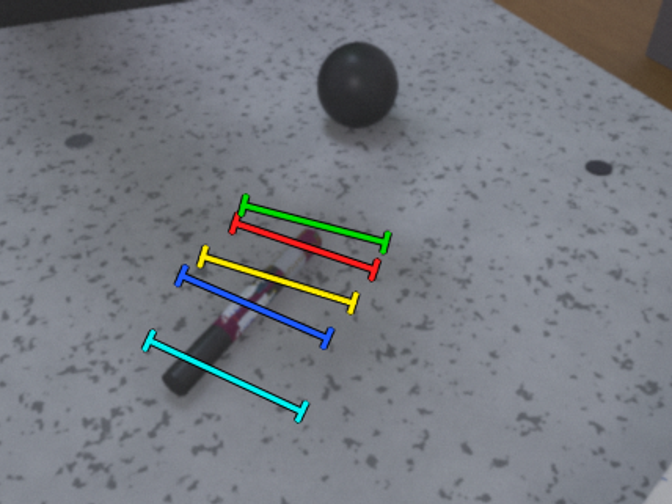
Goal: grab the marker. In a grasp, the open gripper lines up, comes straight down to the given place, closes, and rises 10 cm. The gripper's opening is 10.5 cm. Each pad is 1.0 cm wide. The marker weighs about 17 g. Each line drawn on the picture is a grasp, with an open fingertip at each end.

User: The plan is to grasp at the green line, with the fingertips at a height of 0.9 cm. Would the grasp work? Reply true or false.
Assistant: false
